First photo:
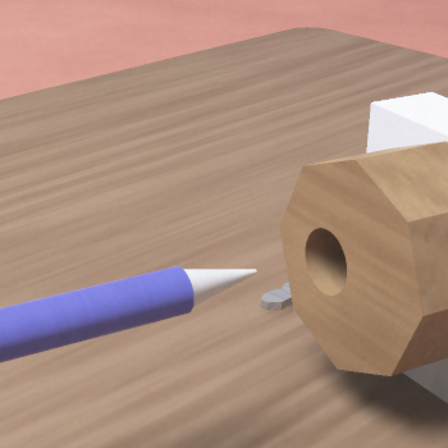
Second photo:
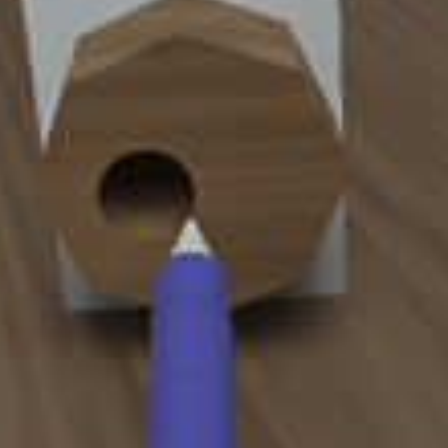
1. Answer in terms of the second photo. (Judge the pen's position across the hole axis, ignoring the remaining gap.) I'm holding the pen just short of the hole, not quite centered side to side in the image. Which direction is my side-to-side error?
Rightward.
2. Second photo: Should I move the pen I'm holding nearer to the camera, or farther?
I should move it farther.
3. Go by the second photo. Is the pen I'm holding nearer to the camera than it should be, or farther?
It's nearer than it should be.
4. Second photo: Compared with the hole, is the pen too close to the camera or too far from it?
Too close
